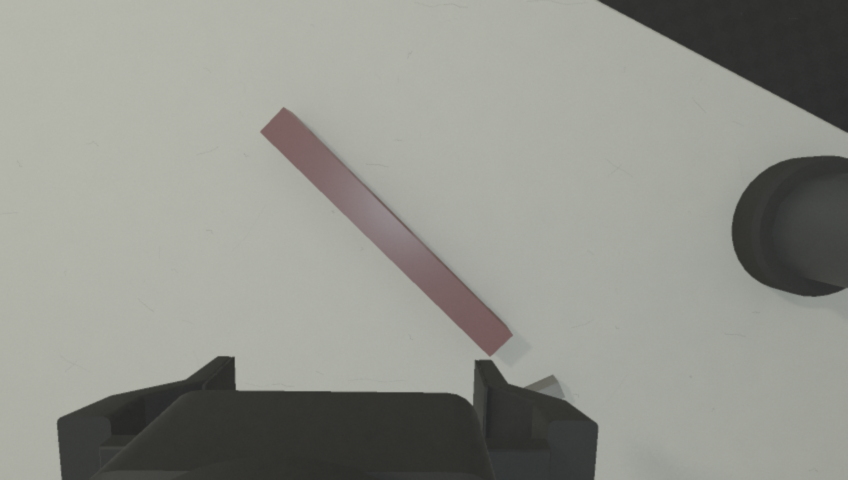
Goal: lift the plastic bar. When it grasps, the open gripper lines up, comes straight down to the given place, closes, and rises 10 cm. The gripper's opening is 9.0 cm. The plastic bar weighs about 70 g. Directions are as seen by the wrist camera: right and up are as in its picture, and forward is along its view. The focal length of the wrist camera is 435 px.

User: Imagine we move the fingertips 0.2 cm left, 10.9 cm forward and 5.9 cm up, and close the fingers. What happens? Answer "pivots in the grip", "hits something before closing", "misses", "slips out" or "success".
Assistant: success

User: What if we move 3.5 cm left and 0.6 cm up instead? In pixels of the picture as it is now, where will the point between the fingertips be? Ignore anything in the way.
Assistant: (265, 369)

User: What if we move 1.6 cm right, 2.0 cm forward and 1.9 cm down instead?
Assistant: (399, 413)

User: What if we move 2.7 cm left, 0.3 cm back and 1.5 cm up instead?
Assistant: (283, 349)

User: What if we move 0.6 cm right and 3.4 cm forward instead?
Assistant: (380, 360)

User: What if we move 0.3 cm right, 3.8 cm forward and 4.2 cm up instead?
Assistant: (374, 269)

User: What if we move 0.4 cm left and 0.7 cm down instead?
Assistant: (345, 405)

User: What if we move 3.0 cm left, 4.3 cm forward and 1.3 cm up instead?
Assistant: (308, 329)
